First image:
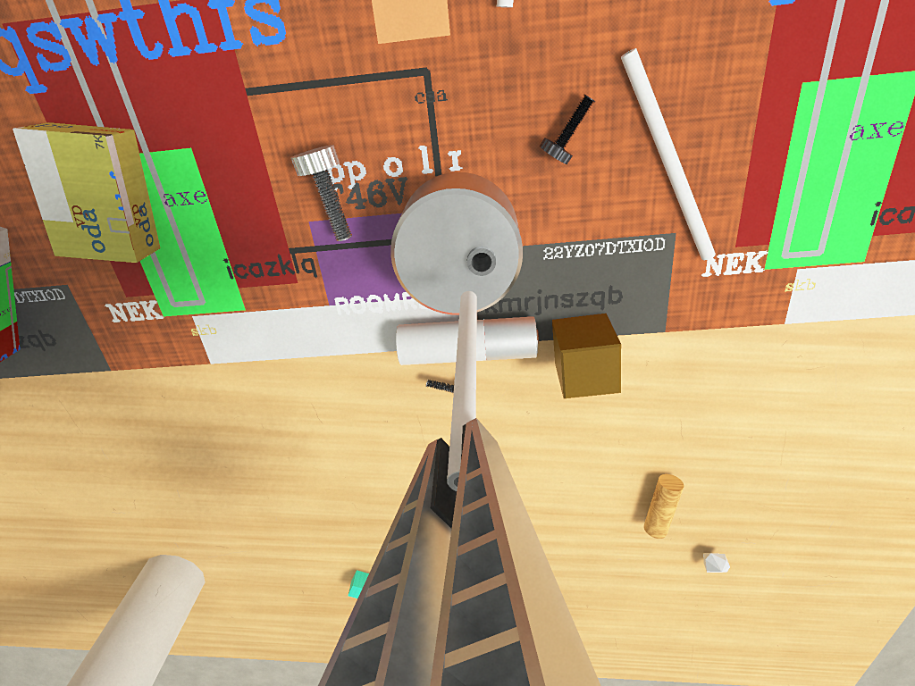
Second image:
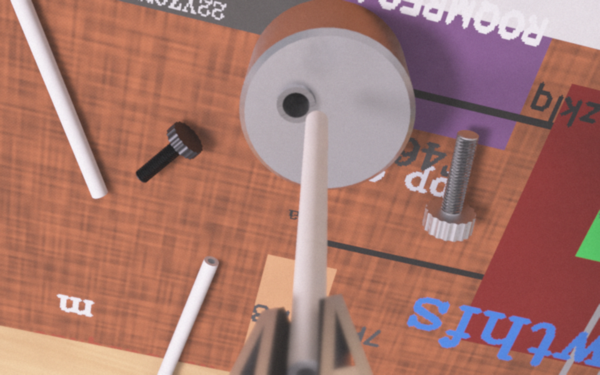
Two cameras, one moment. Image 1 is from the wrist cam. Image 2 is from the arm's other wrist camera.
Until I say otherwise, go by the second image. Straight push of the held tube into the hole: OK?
Not yet. Move the held tube 0.7 cm left and 0.5 cm away from the camera. Then guide it straight in.

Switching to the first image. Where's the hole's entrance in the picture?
[481, 262]

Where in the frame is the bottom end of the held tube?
[468, 298]

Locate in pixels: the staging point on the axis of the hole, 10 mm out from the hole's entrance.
[481, 271]

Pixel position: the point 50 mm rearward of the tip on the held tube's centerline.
[465, 366]

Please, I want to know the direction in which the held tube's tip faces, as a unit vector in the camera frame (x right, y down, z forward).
[0.04, -0.50, 0.87]

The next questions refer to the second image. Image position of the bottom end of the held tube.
[317, 121]

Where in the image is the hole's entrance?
[296, 105]

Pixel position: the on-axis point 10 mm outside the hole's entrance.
[294, 118]

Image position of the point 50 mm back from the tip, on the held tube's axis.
[313, 215]

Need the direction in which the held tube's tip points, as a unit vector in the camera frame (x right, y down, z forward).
[0.04, -0.50, 0.87]

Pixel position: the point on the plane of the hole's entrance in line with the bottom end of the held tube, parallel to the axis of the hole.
[318, 91]

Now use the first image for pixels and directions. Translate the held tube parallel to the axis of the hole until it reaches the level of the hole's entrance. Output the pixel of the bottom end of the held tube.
[469, 277]
